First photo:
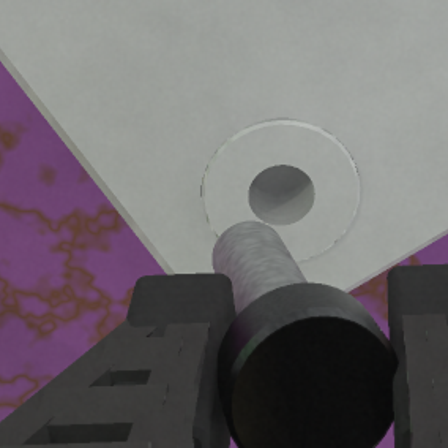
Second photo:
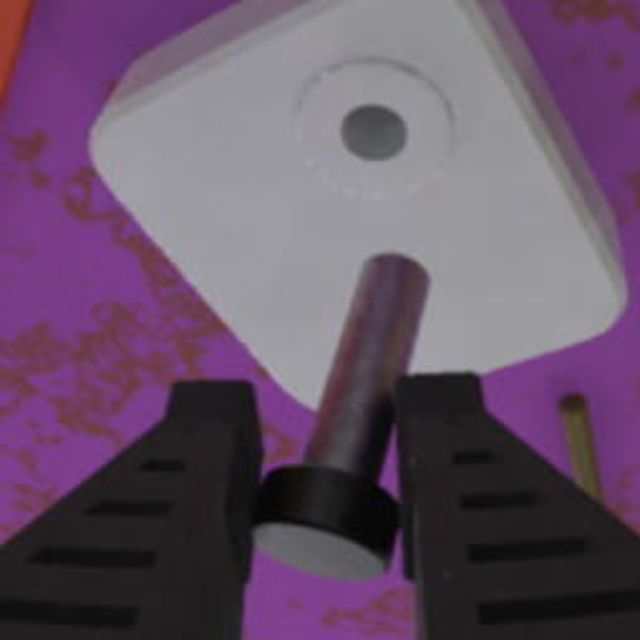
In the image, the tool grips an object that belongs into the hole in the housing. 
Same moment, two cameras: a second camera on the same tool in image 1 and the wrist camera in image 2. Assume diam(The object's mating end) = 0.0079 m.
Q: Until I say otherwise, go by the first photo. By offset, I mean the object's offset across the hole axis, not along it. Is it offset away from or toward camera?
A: Toward
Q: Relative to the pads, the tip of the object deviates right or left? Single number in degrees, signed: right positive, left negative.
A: -15.0
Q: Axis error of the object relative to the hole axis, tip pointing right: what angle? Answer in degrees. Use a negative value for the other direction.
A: -8.2
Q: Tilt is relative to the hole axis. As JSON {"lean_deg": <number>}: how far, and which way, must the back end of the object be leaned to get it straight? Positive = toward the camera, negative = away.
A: {"lean_deg": -10.3}
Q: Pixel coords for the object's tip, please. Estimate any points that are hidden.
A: [247, 254]
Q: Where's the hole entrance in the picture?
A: [281, 195]
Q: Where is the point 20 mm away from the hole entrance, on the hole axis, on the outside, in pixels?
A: [291, 276]
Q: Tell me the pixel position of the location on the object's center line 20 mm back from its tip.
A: [281, 325]
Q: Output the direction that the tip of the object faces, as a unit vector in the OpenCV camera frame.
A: [-0.25, -0.13, 0.96]
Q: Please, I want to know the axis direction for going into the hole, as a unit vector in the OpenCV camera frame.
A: [-0.12, -0.32, 0.94]
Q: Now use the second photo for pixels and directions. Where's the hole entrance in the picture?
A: [373, 133]
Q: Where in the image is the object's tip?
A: [397, 270]
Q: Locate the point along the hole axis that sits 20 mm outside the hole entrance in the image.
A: [356, 232]
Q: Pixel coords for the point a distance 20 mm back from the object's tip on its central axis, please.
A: [354, 424]
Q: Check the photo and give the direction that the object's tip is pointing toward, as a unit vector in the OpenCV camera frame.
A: [0.24, -0.72, 0.65]
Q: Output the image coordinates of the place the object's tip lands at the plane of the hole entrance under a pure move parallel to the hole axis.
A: [410, 161]
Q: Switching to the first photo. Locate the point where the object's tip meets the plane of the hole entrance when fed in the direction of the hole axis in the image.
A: [243, 169]
